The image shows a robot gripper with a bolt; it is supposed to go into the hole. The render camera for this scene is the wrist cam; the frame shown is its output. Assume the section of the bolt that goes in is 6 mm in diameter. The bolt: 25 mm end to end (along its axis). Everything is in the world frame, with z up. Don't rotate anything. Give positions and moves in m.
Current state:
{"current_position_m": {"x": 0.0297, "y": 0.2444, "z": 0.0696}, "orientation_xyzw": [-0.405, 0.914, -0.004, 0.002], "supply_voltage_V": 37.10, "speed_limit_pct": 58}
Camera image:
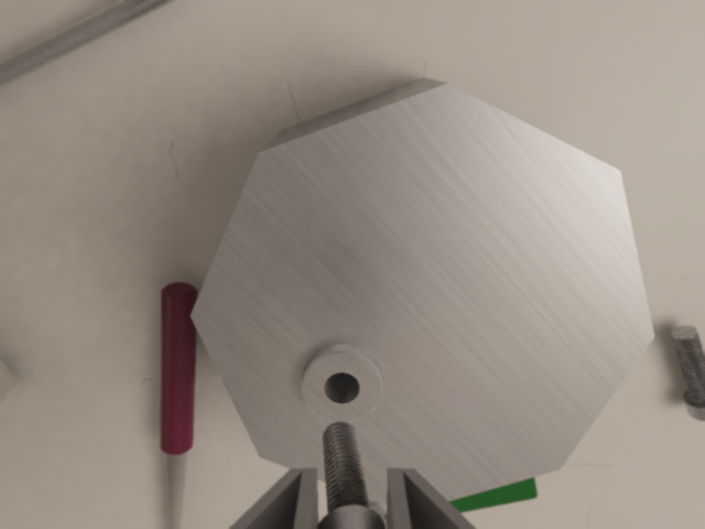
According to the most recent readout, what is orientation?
[-0.405, 0.914, -0.004, 0.002]

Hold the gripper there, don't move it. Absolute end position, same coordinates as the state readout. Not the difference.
{"x": 0.0297, "y": 0.2444, "z": 0.0696}

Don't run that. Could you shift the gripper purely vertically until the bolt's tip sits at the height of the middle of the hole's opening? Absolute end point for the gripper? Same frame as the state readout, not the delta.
{"x": 0.0297, "y": 0.2444, "z": 0.0540}
